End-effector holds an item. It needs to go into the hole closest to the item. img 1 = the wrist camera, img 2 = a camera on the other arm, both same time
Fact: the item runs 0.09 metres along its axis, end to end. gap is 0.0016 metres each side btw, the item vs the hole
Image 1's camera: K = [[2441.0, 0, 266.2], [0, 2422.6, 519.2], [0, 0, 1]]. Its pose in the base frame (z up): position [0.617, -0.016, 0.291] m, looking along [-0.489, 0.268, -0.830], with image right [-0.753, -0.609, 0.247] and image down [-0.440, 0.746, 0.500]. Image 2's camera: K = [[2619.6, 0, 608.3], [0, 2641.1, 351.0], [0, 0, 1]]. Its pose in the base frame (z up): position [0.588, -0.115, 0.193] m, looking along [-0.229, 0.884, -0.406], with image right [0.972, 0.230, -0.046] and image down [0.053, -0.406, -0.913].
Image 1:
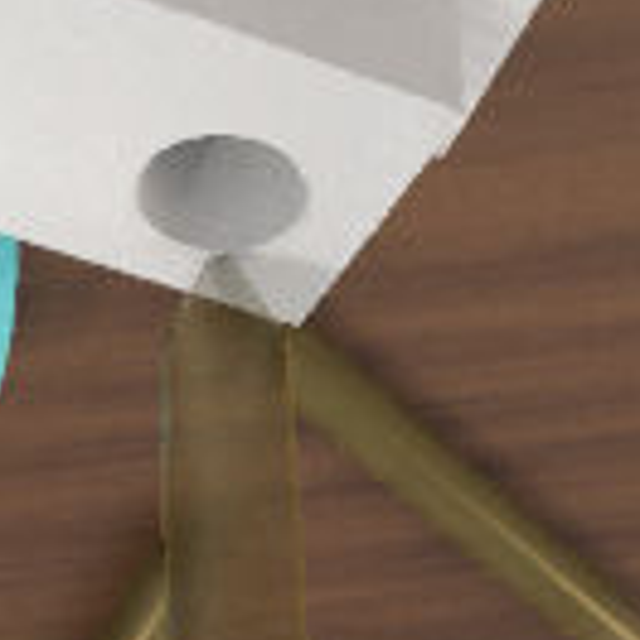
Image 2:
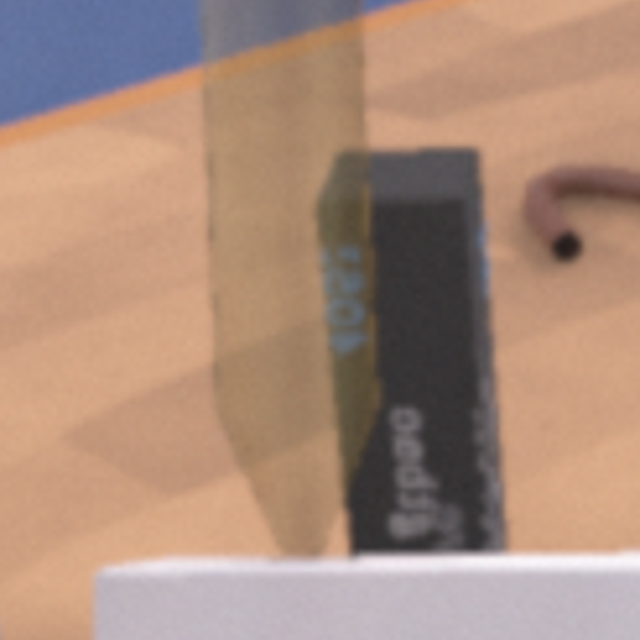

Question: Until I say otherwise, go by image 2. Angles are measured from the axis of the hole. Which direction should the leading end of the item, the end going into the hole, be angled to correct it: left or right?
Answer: left

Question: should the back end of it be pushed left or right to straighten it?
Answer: right

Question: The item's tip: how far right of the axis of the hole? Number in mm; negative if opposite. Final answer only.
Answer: -2.7

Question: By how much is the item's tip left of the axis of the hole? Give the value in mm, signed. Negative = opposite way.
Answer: 2.7

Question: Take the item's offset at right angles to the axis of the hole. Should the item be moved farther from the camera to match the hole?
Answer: No

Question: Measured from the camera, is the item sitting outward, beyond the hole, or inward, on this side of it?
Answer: Outward
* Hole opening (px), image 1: [221, 199]
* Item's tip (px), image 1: [221, 265]
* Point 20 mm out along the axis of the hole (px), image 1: [217, 396]
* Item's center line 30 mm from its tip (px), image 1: [233, 563]
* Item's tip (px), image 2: [302, 555]
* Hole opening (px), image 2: [345, 560]
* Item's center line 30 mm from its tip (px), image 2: [284, 87]
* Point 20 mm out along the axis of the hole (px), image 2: [344, 235]
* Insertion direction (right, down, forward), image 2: [0.01, 1.00, -0.06]
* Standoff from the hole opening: 0.2 mm
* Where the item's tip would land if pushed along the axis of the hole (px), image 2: [302, 559]
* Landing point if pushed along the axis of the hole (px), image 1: [221, 263]

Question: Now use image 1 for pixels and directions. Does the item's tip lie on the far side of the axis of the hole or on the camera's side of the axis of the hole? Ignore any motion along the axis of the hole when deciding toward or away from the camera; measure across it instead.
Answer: Far side
